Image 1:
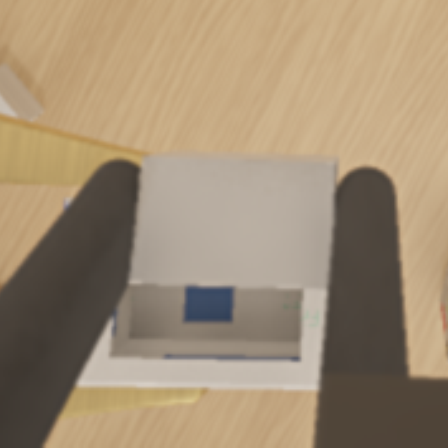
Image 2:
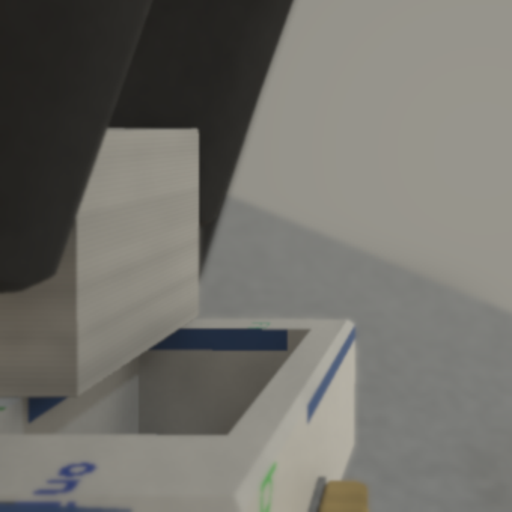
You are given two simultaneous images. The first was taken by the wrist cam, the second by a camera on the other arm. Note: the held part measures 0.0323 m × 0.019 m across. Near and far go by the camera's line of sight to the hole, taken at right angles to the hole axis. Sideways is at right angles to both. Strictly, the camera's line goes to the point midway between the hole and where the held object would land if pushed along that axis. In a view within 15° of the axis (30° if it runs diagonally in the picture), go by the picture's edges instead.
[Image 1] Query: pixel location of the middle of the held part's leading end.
[253, 205]
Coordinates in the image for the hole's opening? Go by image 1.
[209, 292]
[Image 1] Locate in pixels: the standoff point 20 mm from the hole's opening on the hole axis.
[187, 317]
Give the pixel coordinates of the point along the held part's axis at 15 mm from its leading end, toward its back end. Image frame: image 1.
[242, 214]
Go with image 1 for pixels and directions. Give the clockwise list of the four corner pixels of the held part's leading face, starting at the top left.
[174, 150], [339, 155], [335, 263], [164, 258]
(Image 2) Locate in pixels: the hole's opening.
[173, 370]
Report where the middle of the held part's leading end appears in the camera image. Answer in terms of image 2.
[65, 348]
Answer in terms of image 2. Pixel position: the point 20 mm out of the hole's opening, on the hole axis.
[173, 179]
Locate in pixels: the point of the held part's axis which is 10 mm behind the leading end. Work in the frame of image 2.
[64, 260]
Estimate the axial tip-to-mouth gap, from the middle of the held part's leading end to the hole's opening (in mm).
0
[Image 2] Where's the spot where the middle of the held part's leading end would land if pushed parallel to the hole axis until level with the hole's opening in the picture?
[65, 350]
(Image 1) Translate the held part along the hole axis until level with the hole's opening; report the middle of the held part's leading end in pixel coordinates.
[253, 205]
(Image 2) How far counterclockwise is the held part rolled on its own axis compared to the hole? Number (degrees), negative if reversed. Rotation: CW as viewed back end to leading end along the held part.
-0.8
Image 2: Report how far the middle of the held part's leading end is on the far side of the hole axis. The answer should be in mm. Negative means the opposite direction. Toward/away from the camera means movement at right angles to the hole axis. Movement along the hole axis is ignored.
13
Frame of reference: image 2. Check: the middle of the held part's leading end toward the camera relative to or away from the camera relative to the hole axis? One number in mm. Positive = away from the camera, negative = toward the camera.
13
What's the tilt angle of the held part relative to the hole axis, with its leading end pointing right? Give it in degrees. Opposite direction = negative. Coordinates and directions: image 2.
0.0
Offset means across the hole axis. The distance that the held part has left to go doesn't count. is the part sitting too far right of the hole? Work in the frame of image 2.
no
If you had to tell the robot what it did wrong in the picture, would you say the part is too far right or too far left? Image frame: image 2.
I'd say it's too far left.
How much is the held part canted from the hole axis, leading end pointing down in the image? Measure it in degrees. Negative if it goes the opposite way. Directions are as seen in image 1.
0.0
